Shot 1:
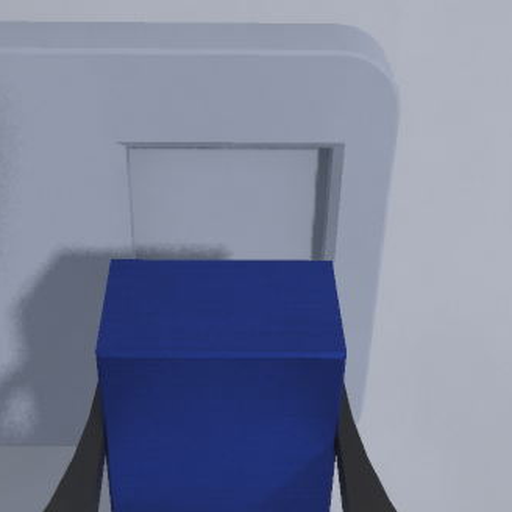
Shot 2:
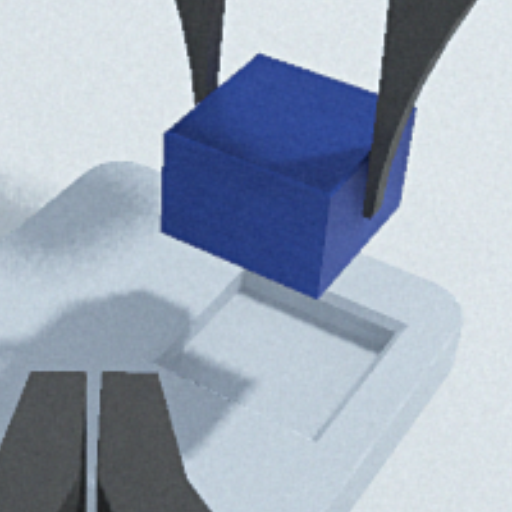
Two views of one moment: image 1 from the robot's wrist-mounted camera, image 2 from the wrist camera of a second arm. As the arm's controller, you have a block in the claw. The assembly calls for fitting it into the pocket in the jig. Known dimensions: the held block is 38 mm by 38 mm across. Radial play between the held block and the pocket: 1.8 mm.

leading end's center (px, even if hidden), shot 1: [221, 345]
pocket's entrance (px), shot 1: [228, 241]
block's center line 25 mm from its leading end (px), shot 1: [220, 437]
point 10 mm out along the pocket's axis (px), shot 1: [229, 267]
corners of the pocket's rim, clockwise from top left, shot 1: [124, 151], [334, 152], [320, 321], [135, 320]
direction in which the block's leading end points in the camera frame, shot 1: [0.00, -0.63, 0.78]
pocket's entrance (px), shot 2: [276, 341]
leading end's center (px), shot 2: [281, 221]
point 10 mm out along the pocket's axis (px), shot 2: [280, 309]
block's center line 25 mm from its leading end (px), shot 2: [291, 125]
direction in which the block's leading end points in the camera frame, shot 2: [0.01, 0.77, 0.63]
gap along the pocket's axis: 35 mm
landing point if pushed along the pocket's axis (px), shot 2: [269, 340]
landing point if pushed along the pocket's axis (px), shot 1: [221, 244]
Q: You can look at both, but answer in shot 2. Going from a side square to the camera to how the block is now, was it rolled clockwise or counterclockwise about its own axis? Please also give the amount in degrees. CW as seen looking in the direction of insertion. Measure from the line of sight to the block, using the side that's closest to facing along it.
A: clockwise, 26°
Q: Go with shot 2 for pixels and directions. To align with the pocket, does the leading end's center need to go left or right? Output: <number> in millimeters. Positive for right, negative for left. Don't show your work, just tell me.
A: +2
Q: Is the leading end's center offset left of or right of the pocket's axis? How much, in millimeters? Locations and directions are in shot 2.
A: left, 2 mm
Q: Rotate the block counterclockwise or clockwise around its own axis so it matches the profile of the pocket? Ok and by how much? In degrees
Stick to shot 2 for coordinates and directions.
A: 0°
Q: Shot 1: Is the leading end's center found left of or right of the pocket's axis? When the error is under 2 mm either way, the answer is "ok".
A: ok
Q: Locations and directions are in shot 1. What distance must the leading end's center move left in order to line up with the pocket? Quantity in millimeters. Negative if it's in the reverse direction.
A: -2
